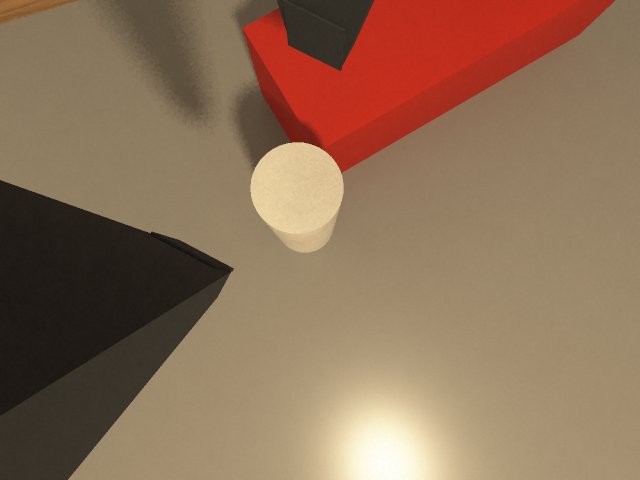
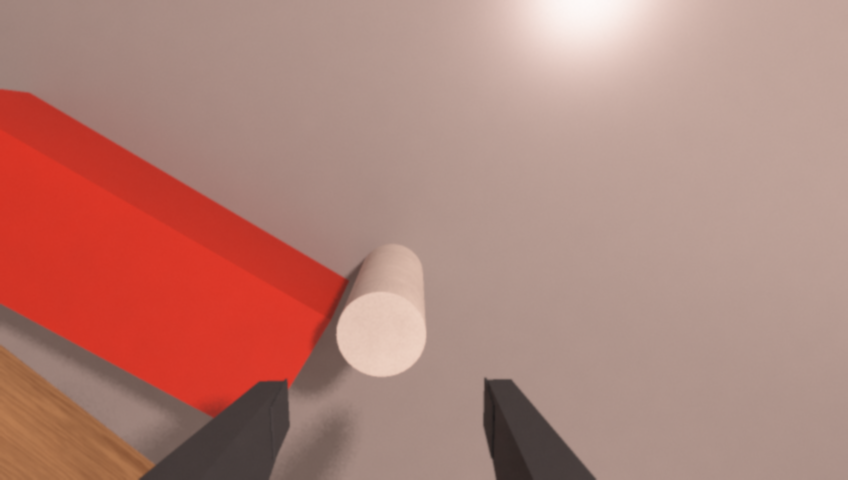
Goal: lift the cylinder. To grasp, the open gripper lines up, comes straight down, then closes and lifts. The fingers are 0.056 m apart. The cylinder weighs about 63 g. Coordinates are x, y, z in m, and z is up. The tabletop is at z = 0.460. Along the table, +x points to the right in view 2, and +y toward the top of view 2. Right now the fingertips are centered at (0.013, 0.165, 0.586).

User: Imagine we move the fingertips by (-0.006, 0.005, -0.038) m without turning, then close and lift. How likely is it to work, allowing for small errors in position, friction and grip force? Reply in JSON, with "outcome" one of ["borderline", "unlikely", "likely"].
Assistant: {"outcome": "borderline"}

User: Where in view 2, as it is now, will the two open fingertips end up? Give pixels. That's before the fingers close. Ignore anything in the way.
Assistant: (296, 336) and (454, 335)

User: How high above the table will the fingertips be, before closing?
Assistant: 0.088 m

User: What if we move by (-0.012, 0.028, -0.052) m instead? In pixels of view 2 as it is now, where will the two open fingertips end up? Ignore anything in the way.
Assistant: (285, 266) and (435, 265)

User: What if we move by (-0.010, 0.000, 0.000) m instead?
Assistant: (255, 403) and (450, 401)

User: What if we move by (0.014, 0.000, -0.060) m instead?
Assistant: (359, 328) and (499, 328)

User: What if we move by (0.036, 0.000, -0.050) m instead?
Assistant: (414, 338) and (560, 337)

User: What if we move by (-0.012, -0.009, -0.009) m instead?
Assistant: (256, 416) and (439, 415)

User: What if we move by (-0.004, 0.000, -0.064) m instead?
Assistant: (315, 325) and (452, 325)

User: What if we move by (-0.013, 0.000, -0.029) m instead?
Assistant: (271, 362) and (435, 361)
